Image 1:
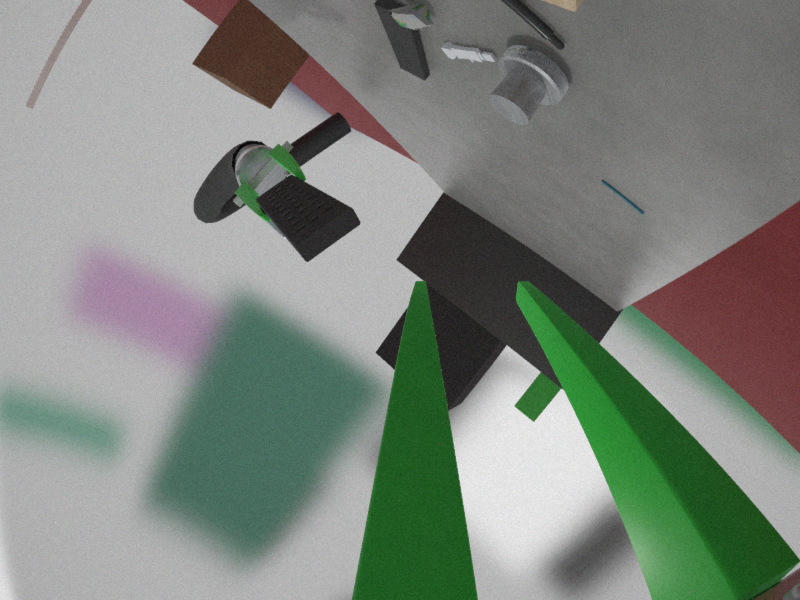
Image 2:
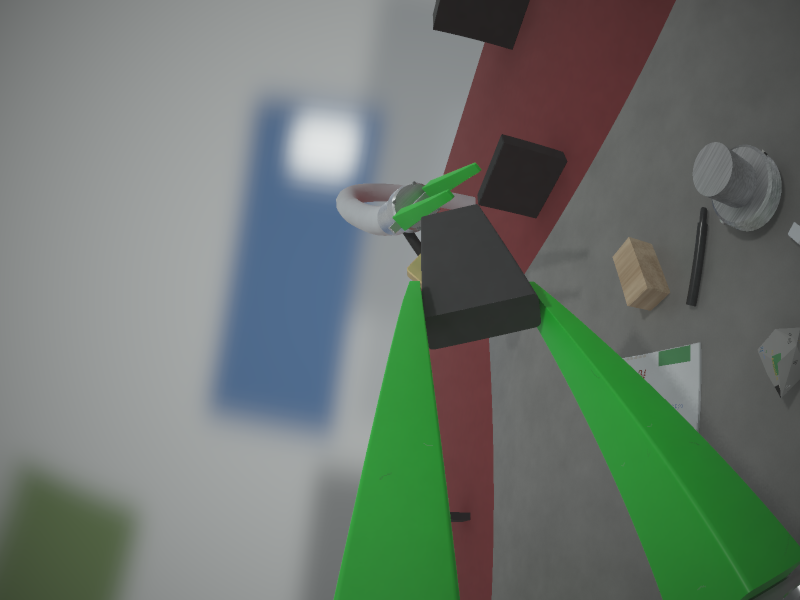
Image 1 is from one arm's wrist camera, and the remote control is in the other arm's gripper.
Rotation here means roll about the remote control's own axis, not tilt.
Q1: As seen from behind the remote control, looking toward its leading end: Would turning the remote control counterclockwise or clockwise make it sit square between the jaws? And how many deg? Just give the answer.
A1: Clockwise, 15 degrees
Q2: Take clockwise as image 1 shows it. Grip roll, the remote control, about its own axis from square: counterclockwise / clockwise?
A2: Clockwise
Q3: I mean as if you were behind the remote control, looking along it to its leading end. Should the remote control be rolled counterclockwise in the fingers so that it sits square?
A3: No
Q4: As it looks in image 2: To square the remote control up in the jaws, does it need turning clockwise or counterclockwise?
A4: Clockwise
